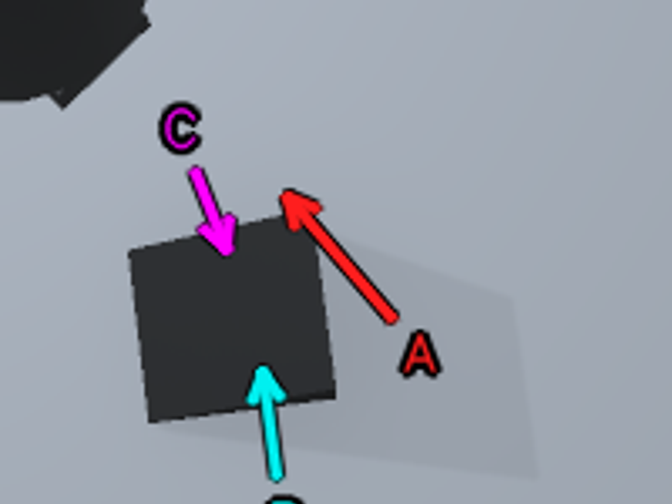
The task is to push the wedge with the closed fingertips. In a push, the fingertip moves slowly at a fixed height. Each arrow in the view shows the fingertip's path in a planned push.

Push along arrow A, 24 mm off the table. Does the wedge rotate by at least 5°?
Yes
